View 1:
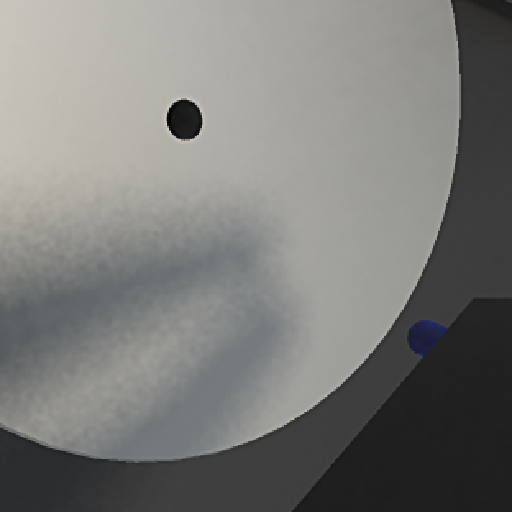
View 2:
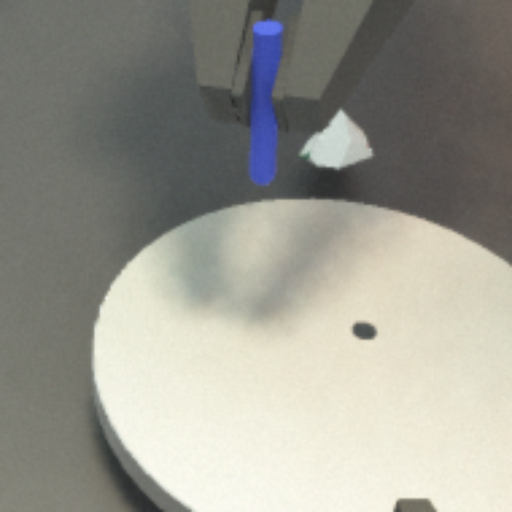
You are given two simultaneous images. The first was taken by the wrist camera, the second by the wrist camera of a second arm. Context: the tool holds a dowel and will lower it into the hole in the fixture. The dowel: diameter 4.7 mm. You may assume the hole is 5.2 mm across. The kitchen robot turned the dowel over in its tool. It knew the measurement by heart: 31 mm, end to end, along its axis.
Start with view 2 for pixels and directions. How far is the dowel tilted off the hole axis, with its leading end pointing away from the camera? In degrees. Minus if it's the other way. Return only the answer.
-1
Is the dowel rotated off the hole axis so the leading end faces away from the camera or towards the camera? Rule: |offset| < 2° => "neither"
neither
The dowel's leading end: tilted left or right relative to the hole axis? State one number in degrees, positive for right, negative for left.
+6
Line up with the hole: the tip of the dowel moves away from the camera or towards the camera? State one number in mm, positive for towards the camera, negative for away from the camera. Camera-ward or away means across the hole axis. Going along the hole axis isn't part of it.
0
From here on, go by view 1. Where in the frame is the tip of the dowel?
(411, 332)
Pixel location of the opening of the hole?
(185, 120)
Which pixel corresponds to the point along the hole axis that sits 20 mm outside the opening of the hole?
(292, 138)
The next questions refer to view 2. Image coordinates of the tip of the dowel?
(262, 182)
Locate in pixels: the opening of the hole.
(364, 330)
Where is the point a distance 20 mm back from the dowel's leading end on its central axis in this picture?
(265, 85)
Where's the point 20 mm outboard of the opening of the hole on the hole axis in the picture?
(386, 255)
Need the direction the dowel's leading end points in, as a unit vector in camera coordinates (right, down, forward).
[0.09, 0.70, 0.71]
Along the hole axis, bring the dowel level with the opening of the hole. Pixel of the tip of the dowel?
(241, 304)
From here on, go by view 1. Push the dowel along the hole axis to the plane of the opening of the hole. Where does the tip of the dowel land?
(250, 282)
